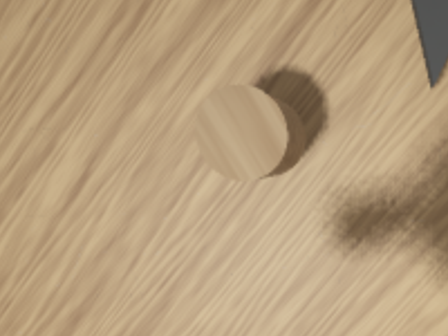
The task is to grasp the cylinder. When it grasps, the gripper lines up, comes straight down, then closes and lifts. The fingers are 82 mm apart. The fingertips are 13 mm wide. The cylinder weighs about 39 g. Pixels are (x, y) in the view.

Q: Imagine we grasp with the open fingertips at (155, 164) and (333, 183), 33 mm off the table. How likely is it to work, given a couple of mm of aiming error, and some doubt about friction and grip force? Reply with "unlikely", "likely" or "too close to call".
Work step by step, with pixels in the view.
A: Way in: clear.
The fingers overlap it by 24 mm from their tips.
They meet a corner or a slope.
That's too steep for friction to hold.
Answer: unlikely
